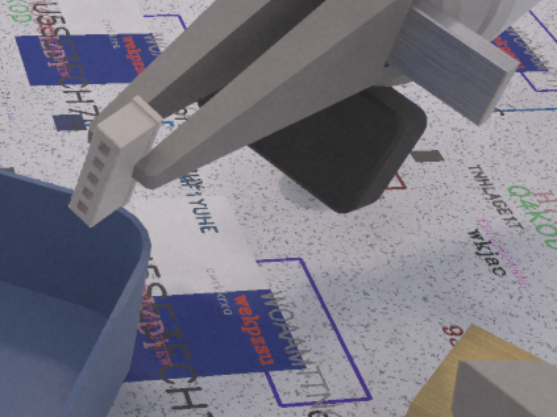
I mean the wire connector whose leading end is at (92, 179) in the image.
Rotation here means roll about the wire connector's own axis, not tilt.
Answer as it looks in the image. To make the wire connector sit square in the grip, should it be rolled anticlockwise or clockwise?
anticlockwise
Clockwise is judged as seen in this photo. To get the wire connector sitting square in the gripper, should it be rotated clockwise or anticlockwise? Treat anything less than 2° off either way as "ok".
anticlockwise
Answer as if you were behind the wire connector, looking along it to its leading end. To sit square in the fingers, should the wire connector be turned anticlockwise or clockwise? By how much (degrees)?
clockwise, 7°
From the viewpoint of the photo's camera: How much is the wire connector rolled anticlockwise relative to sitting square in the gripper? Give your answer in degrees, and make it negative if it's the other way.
-7
